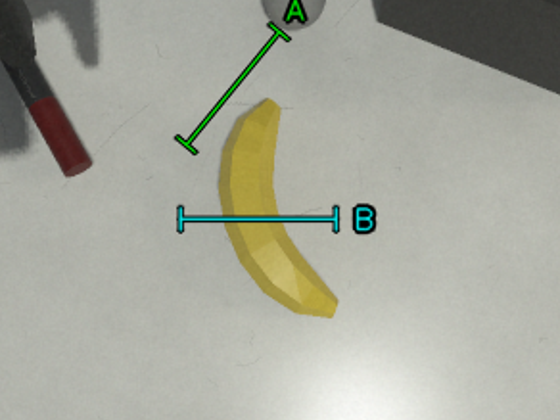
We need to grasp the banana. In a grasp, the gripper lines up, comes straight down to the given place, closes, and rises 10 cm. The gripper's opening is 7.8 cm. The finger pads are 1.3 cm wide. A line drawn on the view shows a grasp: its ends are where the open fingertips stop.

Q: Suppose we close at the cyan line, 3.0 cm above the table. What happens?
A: The fingers miss it, and close on air.
